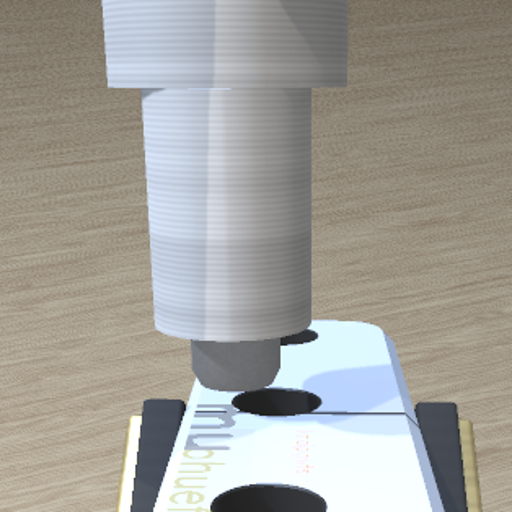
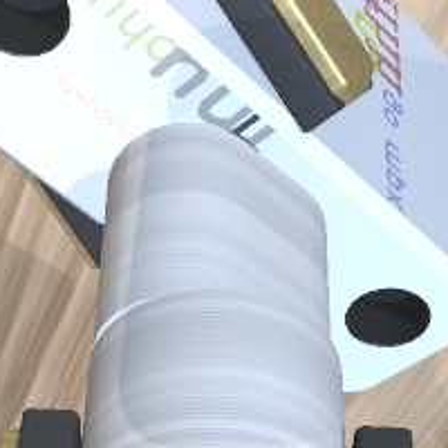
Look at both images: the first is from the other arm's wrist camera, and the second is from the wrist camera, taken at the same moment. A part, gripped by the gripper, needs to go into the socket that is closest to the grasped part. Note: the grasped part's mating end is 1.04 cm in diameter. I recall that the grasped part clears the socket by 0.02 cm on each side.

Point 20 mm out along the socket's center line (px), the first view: [276, 237]

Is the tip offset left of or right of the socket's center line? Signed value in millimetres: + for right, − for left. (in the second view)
-0.4
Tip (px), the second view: [219, 159]
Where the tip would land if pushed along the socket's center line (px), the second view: [221, 136]
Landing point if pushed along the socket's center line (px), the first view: [237, 414]

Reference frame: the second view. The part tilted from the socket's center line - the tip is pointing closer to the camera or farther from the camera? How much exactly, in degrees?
0°
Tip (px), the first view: [236, 381]
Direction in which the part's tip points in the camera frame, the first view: [0.00, 0.93, 0.38]
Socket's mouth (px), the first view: [276, 401]
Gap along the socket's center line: 4.1 mm
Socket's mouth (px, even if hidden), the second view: [222, 181]
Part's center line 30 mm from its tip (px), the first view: [229, 109]

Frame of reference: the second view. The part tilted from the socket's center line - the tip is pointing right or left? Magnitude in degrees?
Left, 1°

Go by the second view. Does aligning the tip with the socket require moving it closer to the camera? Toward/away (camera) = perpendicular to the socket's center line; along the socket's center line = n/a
No

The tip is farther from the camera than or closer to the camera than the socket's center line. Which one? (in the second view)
Closer
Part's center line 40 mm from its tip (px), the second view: [213, 439]
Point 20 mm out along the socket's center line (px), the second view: [215, 303]
